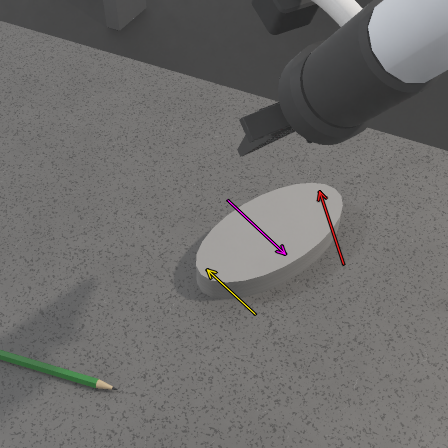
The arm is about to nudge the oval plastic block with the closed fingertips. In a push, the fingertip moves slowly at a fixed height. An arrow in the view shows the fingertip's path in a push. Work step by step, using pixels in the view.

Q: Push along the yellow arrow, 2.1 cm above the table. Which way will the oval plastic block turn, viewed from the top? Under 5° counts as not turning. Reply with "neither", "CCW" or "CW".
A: Center of mass: (271, 237)
Path: (255, 314) to (207, 270)
Looking along the push, its line passes 7.9 cm left of the center of mass.
Pushing on the left turns it clockwise.
Answer: CW
